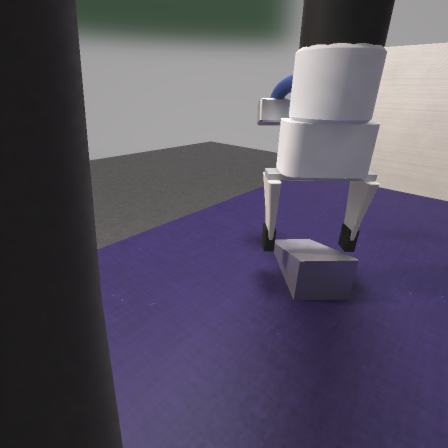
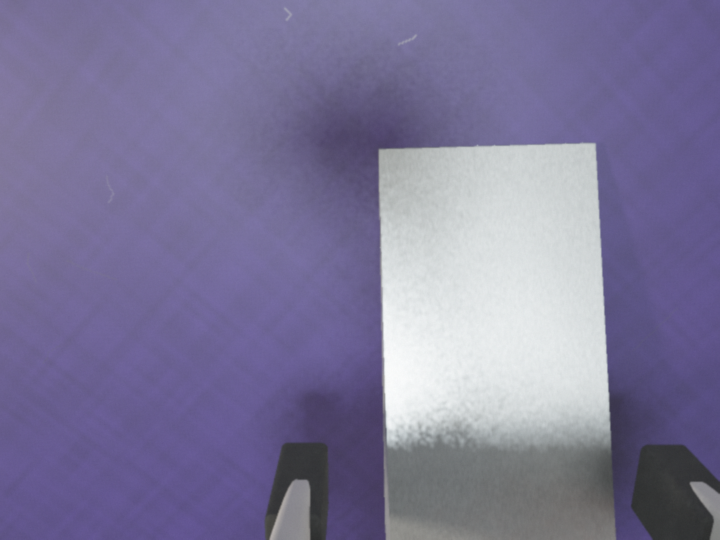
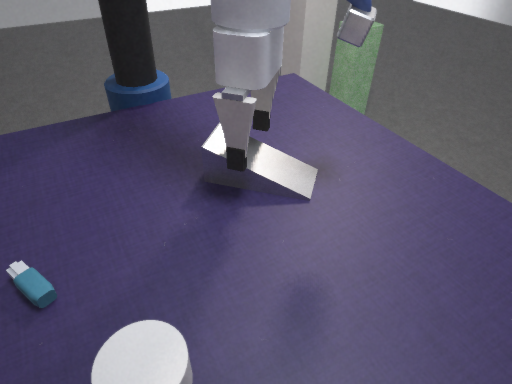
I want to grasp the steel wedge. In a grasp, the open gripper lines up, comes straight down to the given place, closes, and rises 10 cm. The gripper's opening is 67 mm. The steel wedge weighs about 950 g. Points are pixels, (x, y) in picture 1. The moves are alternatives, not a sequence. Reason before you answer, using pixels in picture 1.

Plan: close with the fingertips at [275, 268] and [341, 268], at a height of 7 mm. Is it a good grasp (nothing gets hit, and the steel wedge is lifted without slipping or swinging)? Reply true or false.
Way in: clear.
The fingers overlap it by 24 mm from their tips.
Width at the pads: 50 mm
Once gripped, the pads press on it head-on.
Weight: about 950 g
Center of mass: [309, 262], 1 mm horizontally from the middle of where it's gripped
The pads can hold that.
Answer: true

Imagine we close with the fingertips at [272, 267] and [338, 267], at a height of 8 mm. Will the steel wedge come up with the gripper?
Way in: clear.
The fingers overlap it by 23 mm from their tips.
Width at the pads: 50 mm
Once gripped, the pads press on it head-on.
Weight: about 950 g
Center of mass: [309, 262], 0 mm horizontally from the middle of where it's gripped
The pads can hold that.
Answer: Yes
